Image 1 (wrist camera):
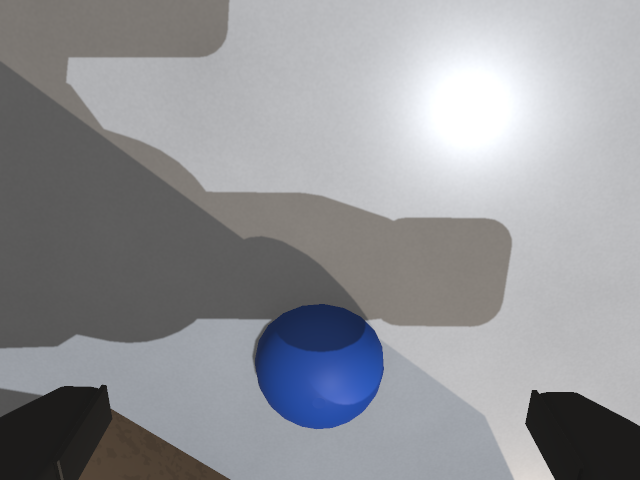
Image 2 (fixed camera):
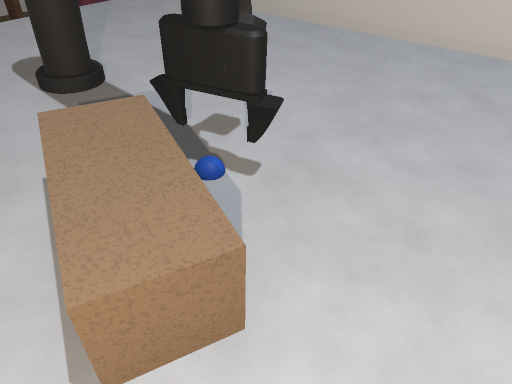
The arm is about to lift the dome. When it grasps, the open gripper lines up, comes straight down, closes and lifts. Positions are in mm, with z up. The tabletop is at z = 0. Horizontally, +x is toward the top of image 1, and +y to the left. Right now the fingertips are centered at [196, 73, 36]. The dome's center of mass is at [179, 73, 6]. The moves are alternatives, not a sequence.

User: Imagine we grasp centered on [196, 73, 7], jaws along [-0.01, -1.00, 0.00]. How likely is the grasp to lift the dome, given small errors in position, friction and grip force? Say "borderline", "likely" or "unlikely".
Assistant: unlikely

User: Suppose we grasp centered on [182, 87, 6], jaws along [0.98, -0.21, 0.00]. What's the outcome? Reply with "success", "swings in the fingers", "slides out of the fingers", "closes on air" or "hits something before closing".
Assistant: hits something before closing

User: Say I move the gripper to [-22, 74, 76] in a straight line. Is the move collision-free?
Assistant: No.
